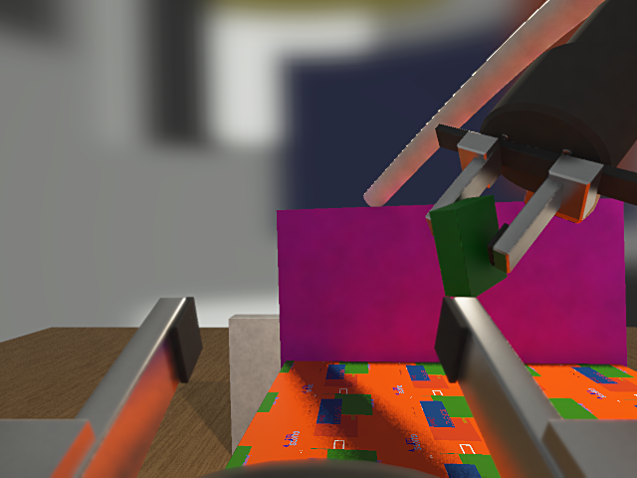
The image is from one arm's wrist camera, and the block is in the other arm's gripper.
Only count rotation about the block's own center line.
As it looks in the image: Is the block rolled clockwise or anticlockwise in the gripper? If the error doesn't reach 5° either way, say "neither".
anticlockwise

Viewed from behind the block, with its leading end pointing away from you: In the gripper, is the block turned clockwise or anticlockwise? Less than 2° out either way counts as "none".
clockwise

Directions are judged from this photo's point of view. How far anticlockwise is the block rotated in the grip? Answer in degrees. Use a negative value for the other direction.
27

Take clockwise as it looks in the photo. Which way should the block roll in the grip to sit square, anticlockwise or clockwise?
clockwise
